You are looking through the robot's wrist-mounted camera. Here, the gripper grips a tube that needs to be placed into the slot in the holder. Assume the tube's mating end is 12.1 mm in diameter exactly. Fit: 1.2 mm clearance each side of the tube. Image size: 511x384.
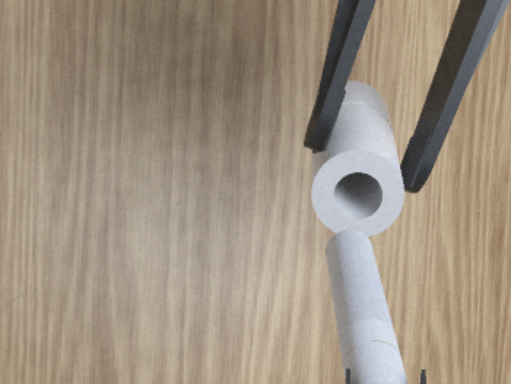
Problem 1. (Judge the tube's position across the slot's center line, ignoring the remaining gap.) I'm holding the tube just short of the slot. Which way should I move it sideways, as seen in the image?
Right.
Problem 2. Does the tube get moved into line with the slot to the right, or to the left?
right
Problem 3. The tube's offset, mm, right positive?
-3.7 mm
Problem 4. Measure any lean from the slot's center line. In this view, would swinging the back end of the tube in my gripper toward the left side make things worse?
No
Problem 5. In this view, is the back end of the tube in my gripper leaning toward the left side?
No
